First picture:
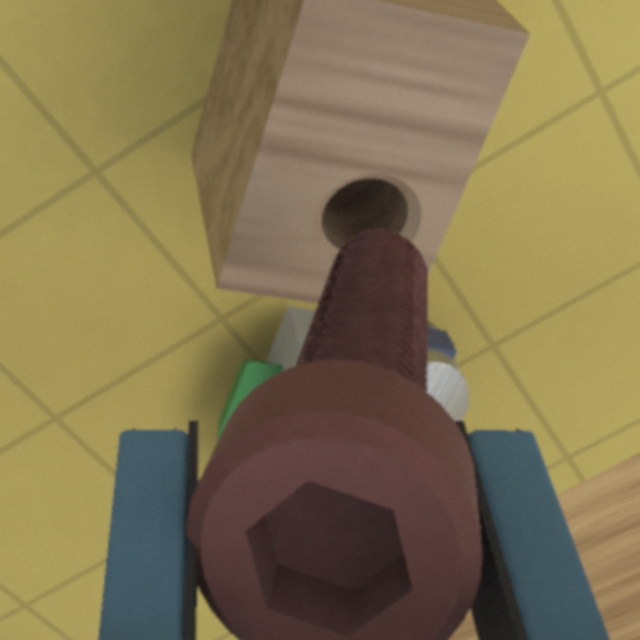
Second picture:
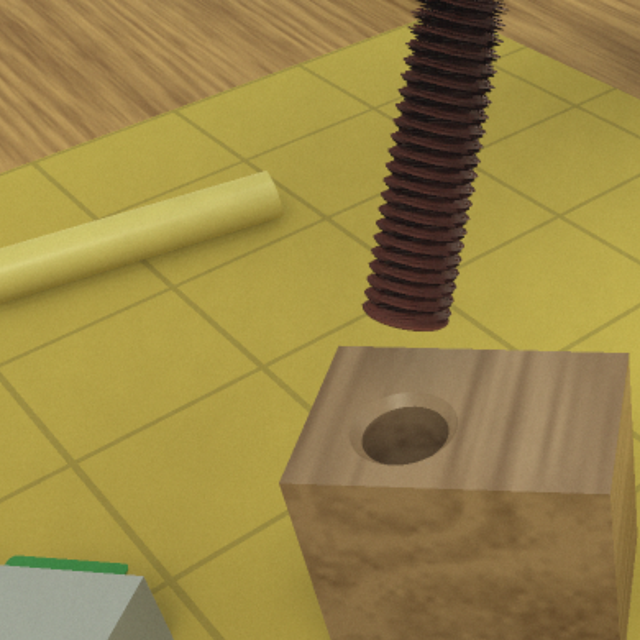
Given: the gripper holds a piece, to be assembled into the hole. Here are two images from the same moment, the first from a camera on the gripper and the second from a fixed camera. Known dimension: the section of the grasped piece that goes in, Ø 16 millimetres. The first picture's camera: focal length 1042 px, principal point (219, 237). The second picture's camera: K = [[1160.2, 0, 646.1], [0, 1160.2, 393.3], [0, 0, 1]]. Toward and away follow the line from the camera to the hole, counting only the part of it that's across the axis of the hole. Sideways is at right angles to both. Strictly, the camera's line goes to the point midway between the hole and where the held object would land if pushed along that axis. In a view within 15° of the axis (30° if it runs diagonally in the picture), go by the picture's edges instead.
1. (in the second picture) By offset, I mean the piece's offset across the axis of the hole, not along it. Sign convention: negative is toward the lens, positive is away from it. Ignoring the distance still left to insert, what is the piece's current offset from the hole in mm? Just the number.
3.3
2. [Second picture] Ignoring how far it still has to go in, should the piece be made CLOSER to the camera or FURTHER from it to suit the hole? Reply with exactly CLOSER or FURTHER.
CLOSER
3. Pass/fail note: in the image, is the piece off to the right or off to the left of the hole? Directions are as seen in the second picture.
Off to the right
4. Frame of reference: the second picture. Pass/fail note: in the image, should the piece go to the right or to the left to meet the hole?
To the left
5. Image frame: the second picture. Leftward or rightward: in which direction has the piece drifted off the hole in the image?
Rightward
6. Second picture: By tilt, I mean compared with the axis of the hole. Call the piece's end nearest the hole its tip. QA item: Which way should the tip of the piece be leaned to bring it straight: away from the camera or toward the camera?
The tip should be leaned 16° away from the camera.
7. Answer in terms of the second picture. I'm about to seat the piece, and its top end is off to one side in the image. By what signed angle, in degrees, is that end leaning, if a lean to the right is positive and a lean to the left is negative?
20°
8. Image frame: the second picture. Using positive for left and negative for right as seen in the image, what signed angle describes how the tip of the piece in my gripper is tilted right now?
20°
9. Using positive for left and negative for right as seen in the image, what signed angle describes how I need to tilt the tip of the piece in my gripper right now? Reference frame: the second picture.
-20°
